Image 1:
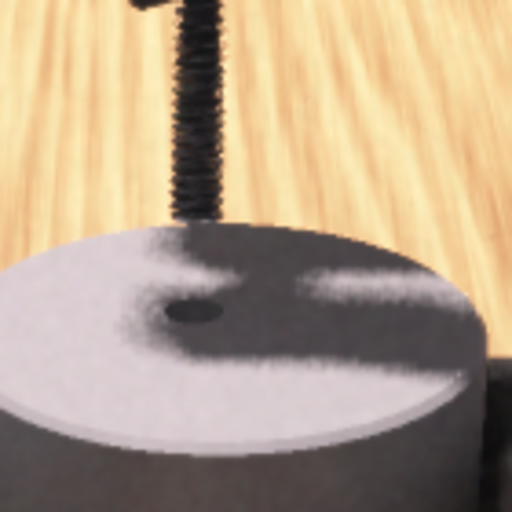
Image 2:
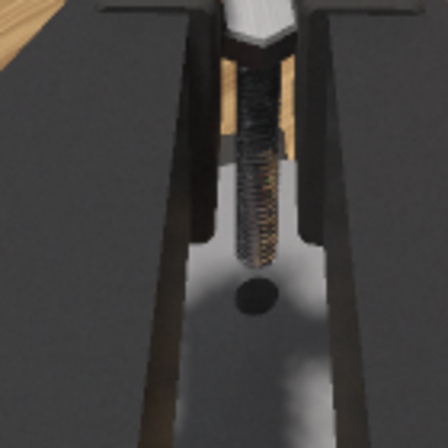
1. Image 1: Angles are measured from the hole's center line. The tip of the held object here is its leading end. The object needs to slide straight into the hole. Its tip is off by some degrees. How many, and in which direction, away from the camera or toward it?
10 degrees, toward the camera.

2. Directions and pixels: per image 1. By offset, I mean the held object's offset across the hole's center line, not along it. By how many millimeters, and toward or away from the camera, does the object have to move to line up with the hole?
1.2 mm toward the camera.

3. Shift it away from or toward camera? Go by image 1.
Toward
